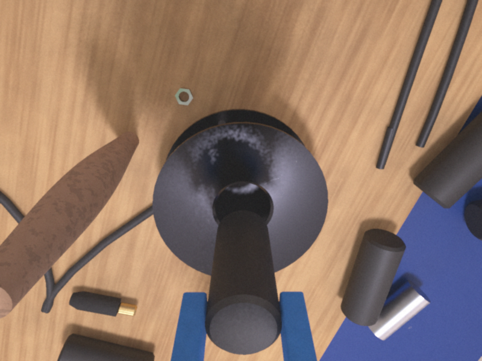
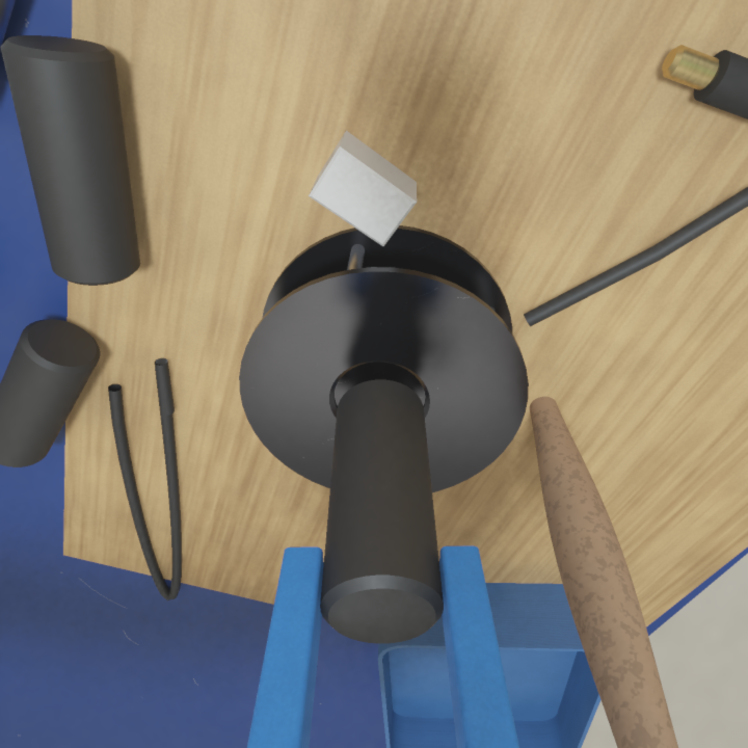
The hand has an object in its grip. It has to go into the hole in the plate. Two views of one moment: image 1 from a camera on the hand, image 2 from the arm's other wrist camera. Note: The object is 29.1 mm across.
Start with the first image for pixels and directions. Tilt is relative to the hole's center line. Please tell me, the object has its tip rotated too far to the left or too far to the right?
Too far to the right.

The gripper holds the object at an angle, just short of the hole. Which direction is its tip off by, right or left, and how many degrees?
Right, 3 degrees

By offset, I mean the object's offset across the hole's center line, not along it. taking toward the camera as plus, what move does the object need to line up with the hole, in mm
+7.2 mm

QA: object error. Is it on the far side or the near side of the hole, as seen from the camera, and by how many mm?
Far side, 7.2 mm

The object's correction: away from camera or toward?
Toward the camera.

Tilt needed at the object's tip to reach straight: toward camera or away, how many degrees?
Toward, 2°

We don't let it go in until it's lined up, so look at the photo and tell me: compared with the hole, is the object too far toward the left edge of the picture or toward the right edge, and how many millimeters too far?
Toward the left edge, 1.6 mm
